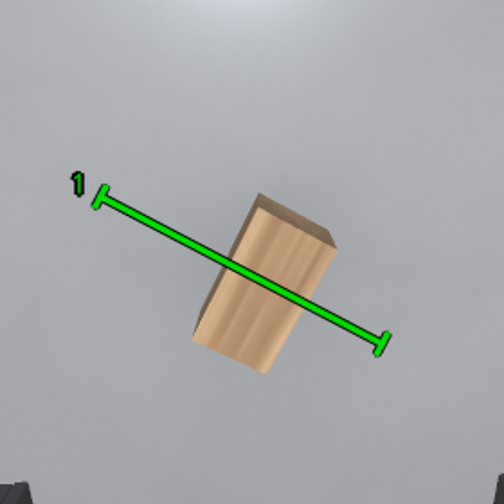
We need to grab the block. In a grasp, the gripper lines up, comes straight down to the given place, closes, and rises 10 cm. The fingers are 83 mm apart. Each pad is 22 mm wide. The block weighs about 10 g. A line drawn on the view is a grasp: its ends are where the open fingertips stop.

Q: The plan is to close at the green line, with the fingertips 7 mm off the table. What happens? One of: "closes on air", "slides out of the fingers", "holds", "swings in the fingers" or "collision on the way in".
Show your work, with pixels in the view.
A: Open fingertips: (100, 196) and (382, 343)
Way in: clear.
The fingers overlap it by 15 mm from their tips.
Width at the pads: 21 mm
Once gripped, the pads press on it head-on.
Weight: about 10 g
Center of mass: (262, 282), 1 mm horizontally from the middle of where it's gripped
The pads can hold that.
Answer: holds
